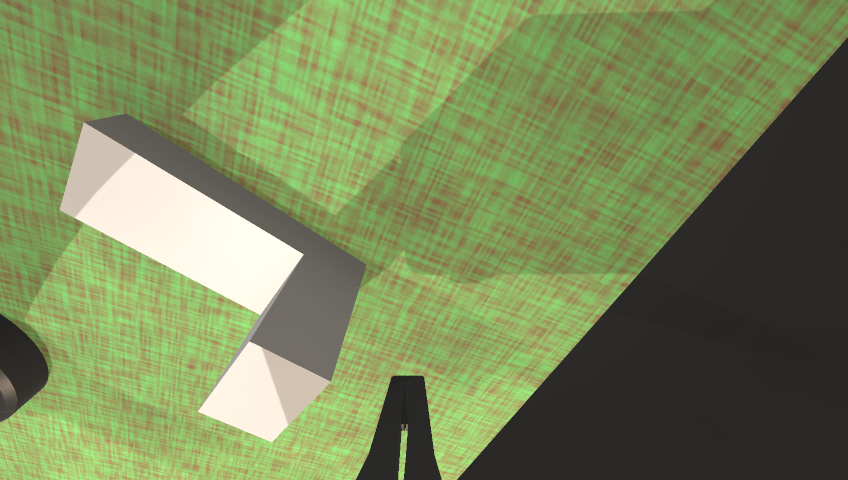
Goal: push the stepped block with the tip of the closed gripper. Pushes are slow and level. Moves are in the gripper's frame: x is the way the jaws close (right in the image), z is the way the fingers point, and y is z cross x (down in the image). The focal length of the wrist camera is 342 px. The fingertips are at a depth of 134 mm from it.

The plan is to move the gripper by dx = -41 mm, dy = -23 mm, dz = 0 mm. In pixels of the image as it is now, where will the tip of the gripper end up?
(292, 334)

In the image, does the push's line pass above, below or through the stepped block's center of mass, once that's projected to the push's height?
Through it

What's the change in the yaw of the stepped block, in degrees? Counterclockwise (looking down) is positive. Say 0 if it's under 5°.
0

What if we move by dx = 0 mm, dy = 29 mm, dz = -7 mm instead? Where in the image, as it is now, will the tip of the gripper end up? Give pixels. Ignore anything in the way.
(410, 439)

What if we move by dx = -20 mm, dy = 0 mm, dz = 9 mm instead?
(362, 359)

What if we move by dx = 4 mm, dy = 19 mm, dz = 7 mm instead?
(420, 395)

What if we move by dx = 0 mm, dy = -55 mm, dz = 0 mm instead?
(400, 258)
